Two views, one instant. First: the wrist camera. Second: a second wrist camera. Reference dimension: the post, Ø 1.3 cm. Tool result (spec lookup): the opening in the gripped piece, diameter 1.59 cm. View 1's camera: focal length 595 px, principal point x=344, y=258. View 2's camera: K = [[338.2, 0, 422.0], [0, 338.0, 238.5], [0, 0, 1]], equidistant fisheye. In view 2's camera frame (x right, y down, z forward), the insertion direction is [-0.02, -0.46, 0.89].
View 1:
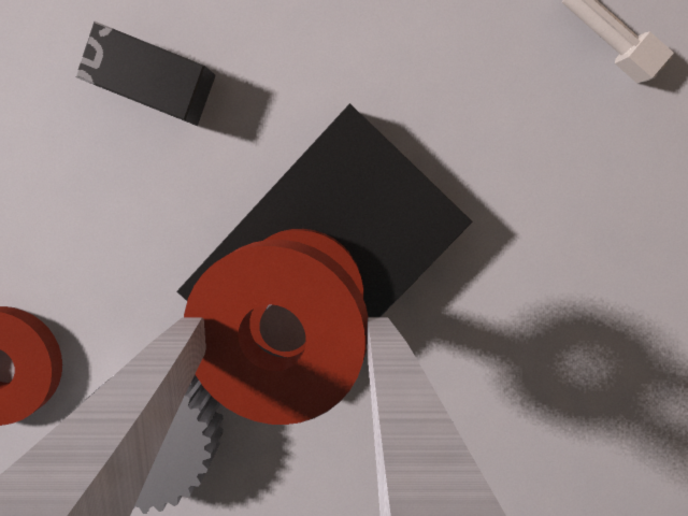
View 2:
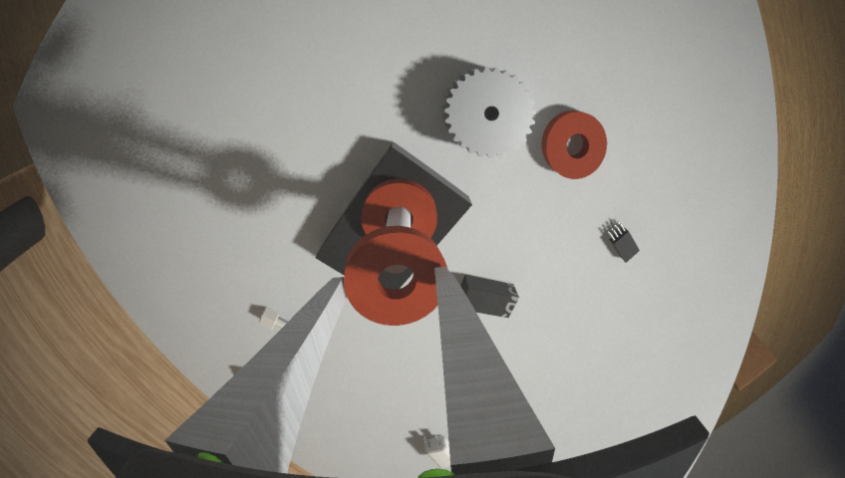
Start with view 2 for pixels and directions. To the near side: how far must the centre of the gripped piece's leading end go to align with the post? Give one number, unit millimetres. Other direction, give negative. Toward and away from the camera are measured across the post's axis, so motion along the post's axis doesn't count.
+2
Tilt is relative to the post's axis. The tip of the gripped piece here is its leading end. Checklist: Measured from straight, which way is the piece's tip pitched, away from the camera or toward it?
The tip is pitched 7° away from the camera.
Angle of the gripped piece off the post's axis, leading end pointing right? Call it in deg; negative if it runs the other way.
-7
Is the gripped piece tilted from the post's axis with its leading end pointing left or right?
left
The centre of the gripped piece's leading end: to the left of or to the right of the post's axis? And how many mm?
right, 1 mm
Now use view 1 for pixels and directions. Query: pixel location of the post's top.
x=285, y=326
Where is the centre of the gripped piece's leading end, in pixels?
x=281, y=326
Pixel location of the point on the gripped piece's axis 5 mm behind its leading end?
x=276, y=332
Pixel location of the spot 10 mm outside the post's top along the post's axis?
x=280, y=336
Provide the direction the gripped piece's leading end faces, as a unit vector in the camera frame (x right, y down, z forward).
[0.15, -0.20, 0.97]
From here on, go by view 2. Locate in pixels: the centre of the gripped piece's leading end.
x=394, y=272
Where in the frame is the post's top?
x=394, y=261
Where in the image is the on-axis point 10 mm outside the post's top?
x=393, y=273
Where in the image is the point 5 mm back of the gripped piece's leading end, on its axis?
x=396, y=278
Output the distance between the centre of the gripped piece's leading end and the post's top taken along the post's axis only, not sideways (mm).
7 mm
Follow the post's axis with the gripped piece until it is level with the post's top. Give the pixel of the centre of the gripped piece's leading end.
x=395, y=264
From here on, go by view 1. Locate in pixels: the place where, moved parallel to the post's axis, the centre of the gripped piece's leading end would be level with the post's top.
x=284, y=319
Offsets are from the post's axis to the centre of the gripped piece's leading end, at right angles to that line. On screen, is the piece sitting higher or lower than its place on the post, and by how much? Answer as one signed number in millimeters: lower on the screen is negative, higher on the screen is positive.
+2 mm
